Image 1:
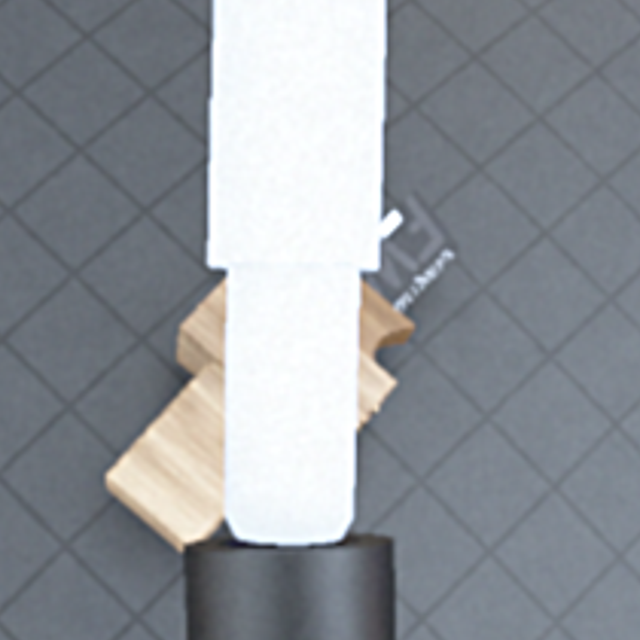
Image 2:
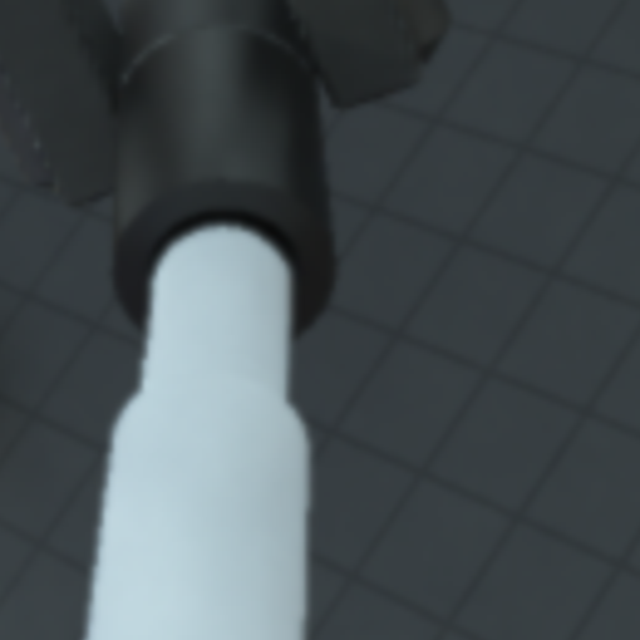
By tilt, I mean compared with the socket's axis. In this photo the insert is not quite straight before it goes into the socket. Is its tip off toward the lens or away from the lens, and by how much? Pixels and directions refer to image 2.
Away from the lens, 2°
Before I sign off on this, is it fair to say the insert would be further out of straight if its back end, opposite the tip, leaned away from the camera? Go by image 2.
No
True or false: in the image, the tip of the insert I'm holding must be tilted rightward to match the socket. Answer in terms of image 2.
False
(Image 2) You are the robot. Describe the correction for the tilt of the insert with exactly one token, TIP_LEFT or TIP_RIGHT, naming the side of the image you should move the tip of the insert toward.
TIP_LEFT
